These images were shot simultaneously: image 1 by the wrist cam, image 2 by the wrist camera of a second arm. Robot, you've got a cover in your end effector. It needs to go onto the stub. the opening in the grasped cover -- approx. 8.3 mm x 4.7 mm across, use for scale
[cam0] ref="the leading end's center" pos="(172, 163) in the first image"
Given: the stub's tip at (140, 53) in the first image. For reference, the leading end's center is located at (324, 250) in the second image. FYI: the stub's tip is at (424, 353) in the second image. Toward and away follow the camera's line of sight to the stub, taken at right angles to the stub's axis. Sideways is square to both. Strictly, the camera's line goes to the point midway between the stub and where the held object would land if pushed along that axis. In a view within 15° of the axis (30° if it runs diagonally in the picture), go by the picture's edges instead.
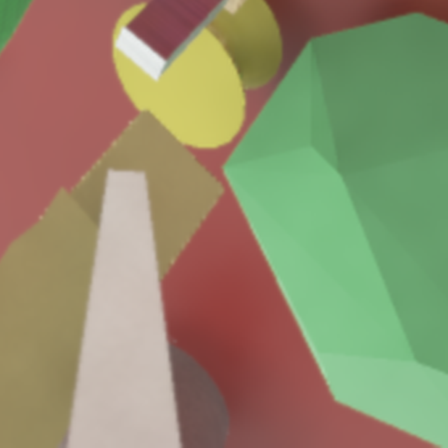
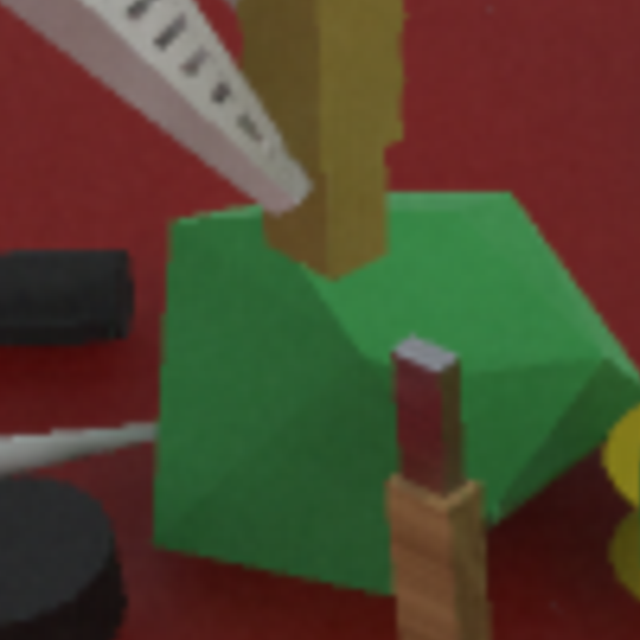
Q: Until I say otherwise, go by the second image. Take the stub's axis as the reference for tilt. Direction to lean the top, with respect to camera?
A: Toward the camera.

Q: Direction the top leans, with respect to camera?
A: Away from the camera.

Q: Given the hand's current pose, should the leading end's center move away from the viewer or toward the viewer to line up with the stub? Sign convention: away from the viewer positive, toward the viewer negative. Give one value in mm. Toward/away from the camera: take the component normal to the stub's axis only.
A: -6.8

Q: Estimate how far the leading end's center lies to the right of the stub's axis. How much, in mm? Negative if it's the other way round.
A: -11.5

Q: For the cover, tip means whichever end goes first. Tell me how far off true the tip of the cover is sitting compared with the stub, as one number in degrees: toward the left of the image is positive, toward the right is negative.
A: 3°

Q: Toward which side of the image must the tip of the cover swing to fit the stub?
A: Right

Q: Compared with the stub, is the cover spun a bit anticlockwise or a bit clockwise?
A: clockwise

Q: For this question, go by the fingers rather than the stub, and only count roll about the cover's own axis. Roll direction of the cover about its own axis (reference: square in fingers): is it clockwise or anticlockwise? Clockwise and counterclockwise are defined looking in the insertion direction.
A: clockwise
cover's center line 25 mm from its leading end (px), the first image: (39, 330)
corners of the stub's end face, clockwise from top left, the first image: (123, 26), (165, 61), (156, 80), (115, 45)
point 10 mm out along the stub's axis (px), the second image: (420, 288)
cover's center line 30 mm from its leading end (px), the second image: (320, 32)
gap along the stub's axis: 12.3 mm
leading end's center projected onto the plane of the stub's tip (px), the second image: (332, 329)
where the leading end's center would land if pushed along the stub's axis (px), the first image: (219, 103)
